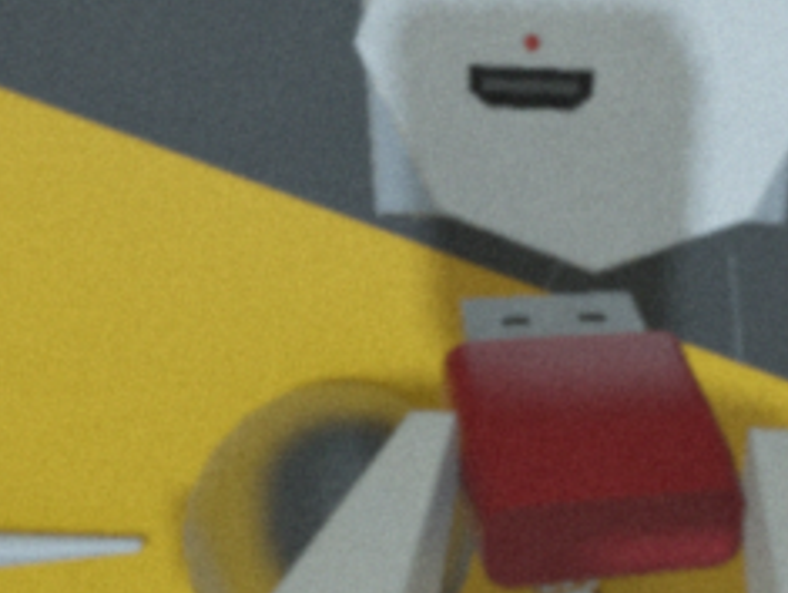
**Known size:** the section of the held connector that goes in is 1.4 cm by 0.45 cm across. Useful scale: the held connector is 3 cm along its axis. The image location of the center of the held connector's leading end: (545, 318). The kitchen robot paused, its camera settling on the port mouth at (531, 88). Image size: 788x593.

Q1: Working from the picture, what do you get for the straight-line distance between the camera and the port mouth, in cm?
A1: 16.0 cm
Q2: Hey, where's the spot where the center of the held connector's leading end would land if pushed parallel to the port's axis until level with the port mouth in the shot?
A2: (526, 95)
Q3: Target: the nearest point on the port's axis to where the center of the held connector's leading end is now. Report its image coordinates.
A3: (552, 309)
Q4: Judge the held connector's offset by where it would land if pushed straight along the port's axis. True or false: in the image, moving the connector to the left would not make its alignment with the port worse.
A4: False
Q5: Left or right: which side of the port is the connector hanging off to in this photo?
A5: left
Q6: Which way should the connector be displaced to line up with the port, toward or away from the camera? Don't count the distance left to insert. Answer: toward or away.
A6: toward
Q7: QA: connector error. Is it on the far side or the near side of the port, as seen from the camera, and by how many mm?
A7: Far side, 0.8 mm
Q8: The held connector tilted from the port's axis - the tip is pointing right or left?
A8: left
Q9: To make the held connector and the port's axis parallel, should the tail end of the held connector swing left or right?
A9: left
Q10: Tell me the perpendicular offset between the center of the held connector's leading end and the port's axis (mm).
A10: 1.0 mm
